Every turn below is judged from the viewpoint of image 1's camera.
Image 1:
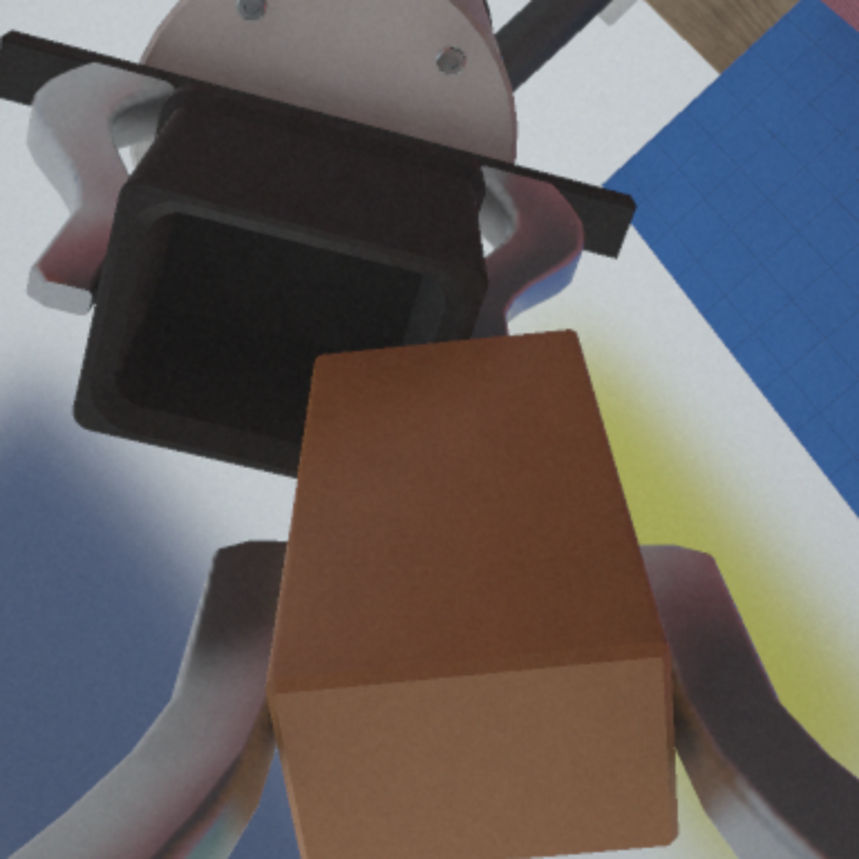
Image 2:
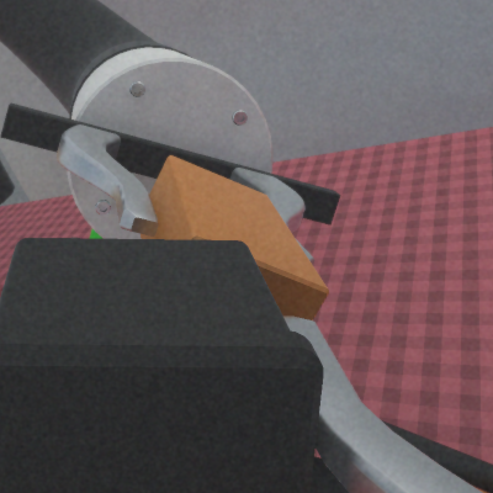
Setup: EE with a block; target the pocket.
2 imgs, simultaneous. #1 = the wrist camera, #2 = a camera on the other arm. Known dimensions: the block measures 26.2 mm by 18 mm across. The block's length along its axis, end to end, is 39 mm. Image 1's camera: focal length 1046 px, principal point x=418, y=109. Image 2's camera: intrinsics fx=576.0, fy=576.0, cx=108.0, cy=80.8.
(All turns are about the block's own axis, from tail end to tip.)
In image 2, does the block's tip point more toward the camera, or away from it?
toward

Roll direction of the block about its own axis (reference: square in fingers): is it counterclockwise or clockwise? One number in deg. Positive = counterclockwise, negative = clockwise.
+8

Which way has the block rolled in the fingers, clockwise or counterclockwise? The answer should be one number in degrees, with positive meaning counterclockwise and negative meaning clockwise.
+8
